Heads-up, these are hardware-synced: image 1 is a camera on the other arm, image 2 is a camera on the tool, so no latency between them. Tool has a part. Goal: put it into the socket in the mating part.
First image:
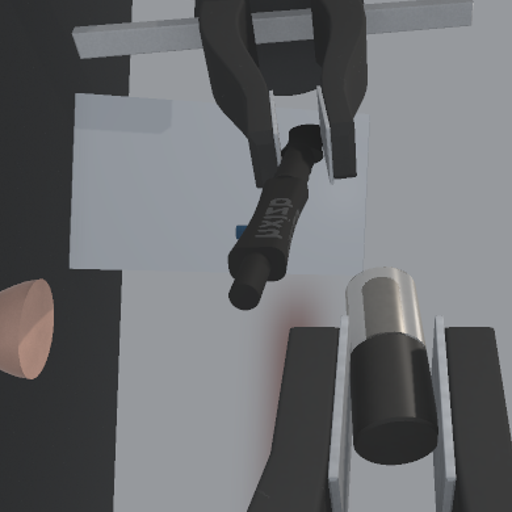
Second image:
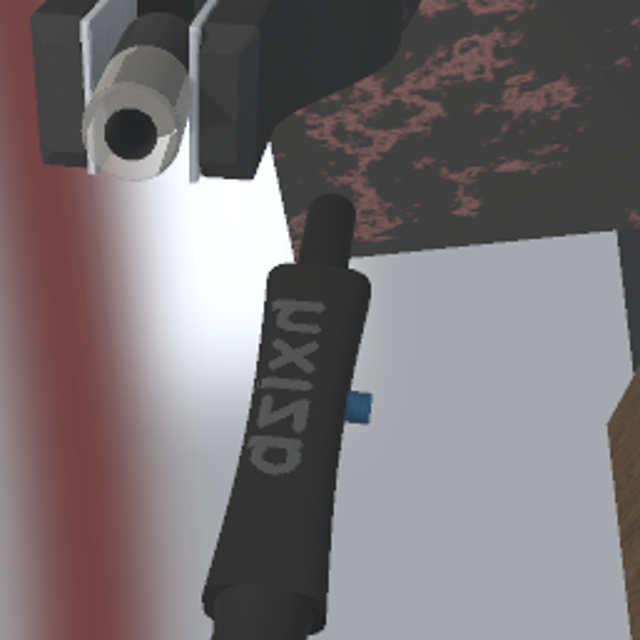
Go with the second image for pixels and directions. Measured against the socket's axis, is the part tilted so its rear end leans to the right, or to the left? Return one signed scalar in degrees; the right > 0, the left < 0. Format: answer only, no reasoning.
-1
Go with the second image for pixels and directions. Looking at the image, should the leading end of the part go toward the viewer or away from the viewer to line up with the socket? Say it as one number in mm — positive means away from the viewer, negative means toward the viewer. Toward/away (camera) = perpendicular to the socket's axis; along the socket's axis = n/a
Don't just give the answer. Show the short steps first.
The second image: tip at (332, 212), socket at (130, 134)
The first image: tip at (244, 297), socket at (380, 289)
Let g be the gap along the axis, d the offset away from the second image's camera, and s the offset to the right in the second image
s ≈ 20.9 mm
In the second image it looks -1.0 mm out along the axis: 0.38 g + 0.9 d - 0.2 s = -1.0
In the first image it looks 1.2 mm out along the axis: 0.73 g - 0.68 d - 0.08 s = 1.2
Solving: g = 5.2 mm, d = 1.3 mm
So: -1.3
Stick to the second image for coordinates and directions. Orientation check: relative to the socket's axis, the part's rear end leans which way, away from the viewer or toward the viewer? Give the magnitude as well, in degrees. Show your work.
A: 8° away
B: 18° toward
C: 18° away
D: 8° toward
If it were straight, the part would be seen about 24° from end-on
It's seen about 42° from end-on
Its rear end leans 42 - 24 = 18° away from the viewer, so its tip points toward the viewer
So: C
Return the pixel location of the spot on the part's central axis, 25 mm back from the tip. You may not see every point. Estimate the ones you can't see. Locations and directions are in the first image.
(270, 229)
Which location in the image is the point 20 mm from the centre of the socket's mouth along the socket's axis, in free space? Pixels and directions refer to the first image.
(370, 201)
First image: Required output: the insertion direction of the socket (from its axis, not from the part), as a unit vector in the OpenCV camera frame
[0.09, 0.65, -0.75]
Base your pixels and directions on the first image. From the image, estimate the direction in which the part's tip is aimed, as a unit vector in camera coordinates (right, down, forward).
[0.01, 0.40, -0.92]
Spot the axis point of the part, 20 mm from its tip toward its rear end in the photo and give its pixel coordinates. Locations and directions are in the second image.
(305, 366)
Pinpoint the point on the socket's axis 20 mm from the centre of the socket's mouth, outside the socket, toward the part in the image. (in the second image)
(97, 220)
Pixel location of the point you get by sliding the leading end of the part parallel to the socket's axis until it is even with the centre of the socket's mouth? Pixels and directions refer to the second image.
(332, 190)
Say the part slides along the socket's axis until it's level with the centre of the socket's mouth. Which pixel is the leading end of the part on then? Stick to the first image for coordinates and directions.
(241, 323)
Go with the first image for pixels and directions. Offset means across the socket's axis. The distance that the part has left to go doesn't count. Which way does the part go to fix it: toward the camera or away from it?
Toward the camera, 6.7 mm.
